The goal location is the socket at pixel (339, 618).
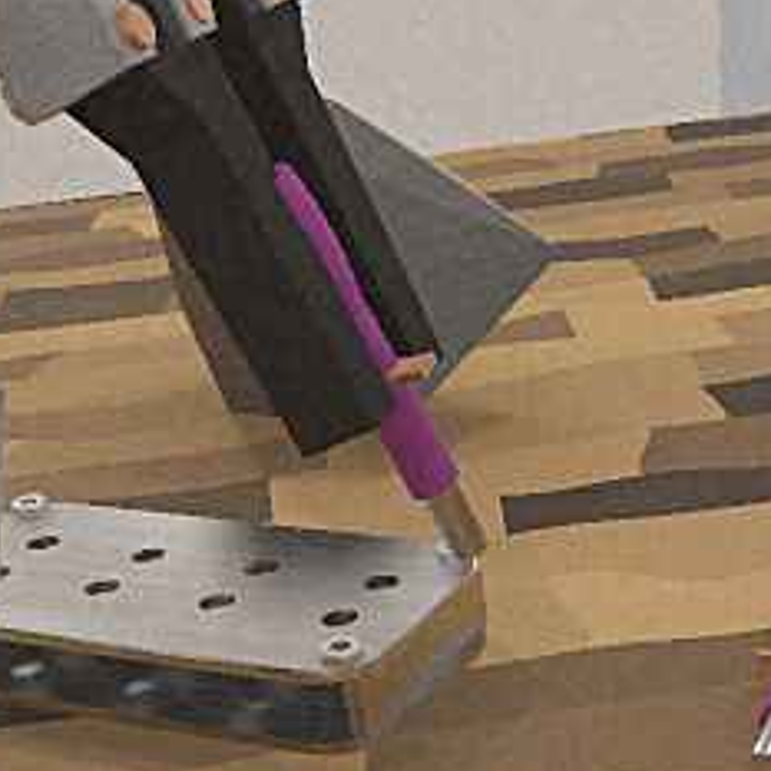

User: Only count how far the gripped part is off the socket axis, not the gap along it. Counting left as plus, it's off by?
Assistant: -21.3 mm
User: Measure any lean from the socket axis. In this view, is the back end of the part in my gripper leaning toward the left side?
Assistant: Yes
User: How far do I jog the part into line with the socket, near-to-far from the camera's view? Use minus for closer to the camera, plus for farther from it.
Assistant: +9.3 mm
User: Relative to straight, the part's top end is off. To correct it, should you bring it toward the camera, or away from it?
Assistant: away
